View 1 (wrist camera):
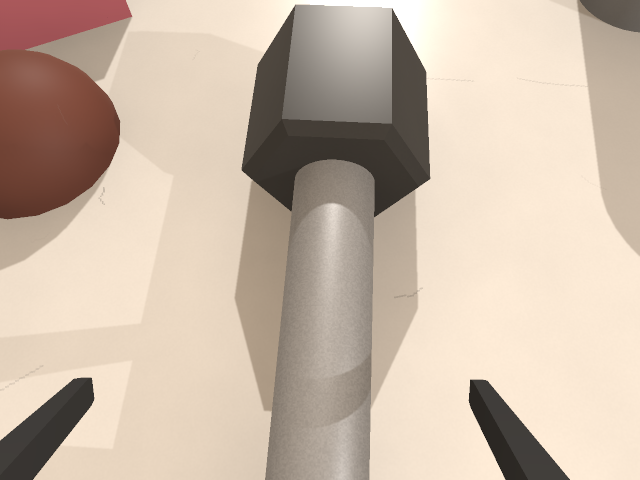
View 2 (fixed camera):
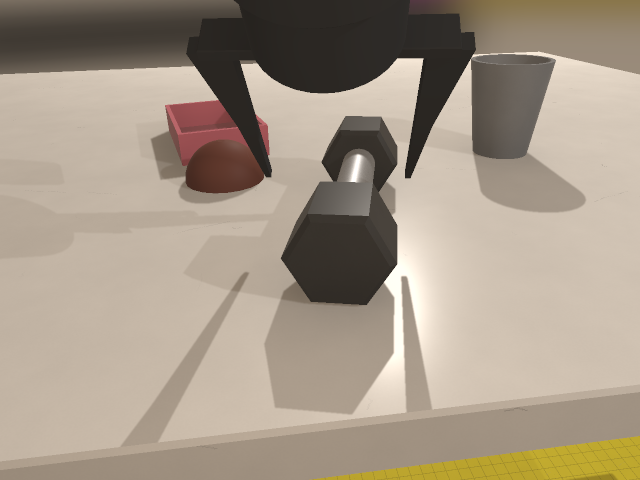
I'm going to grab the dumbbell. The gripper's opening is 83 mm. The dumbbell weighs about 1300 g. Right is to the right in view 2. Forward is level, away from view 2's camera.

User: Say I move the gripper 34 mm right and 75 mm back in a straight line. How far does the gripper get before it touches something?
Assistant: About 56 mm
